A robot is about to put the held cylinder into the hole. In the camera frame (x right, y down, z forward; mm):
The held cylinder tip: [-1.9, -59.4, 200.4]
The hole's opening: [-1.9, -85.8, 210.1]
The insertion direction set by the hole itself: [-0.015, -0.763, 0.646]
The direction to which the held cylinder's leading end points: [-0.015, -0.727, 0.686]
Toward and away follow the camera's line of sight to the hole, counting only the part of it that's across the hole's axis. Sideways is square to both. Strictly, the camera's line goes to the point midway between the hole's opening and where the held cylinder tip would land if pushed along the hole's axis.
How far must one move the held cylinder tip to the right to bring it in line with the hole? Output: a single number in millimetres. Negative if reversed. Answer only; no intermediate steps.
0.4
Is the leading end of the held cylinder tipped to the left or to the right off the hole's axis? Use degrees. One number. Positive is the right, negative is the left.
-0.1
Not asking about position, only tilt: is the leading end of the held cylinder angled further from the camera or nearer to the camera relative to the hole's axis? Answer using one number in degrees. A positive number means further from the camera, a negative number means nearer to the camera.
3.1
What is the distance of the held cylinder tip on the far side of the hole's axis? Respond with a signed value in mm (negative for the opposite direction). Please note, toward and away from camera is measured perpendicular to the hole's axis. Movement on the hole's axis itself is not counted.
9.6
